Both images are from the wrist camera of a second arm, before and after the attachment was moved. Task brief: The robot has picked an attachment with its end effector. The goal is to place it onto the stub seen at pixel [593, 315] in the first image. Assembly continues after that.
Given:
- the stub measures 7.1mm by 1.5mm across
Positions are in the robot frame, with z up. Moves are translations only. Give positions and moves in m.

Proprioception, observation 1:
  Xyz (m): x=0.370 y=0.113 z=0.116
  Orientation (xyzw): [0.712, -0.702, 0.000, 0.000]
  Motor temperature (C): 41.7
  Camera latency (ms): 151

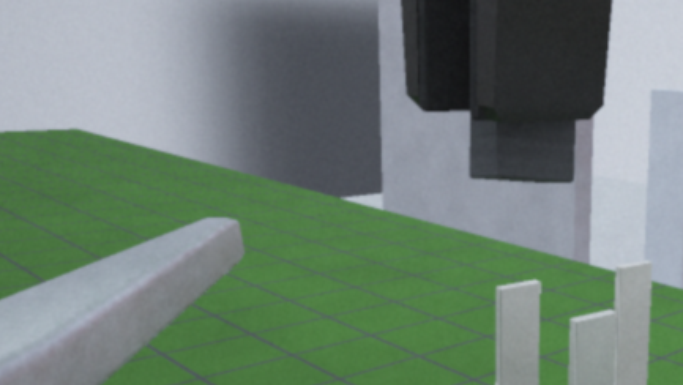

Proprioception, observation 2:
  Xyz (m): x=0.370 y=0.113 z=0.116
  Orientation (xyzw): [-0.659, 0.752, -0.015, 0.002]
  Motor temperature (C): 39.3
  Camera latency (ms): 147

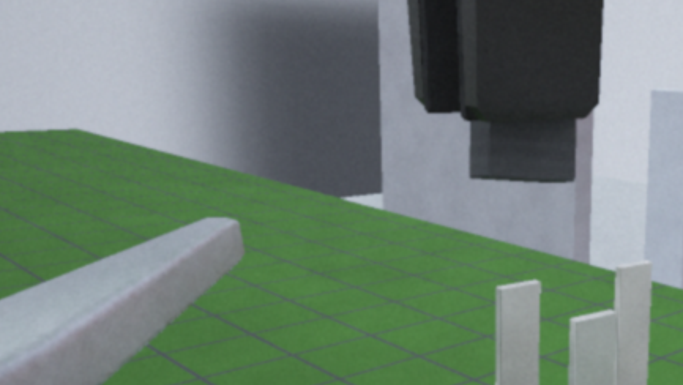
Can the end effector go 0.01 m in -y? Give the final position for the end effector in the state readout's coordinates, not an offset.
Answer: x=0.370 y=0.103 z=0.116
